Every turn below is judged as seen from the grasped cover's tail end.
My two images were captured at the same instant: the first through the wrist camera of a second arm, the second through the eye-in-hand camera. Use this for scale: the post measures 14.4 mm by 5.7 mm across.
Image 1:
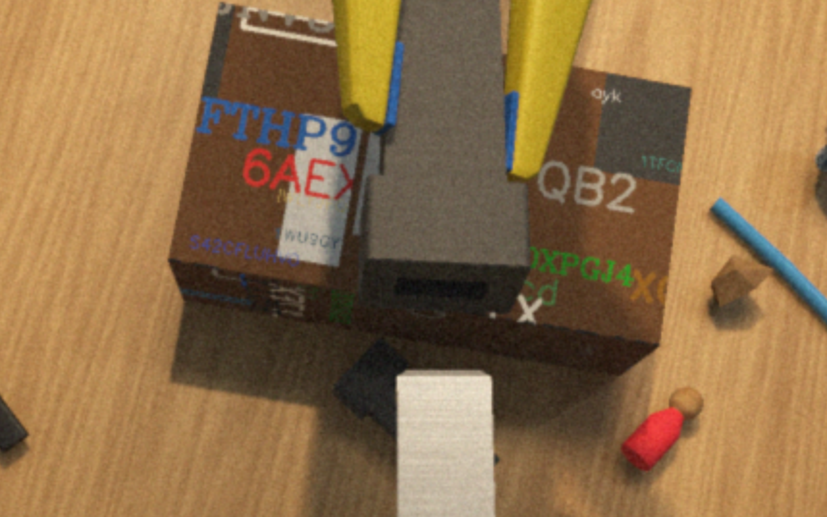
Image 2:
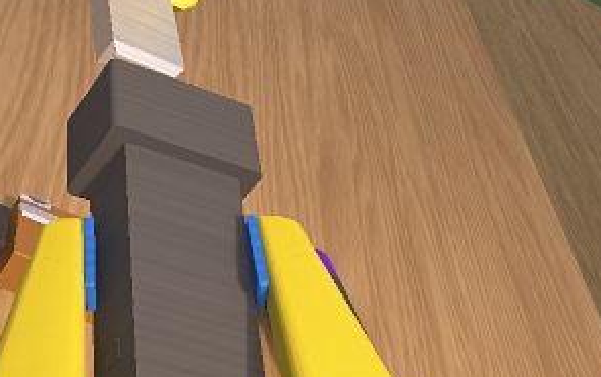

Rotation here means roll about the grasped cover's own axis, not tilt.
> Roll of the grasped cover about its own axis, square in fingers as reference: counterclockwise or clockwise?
clockwise
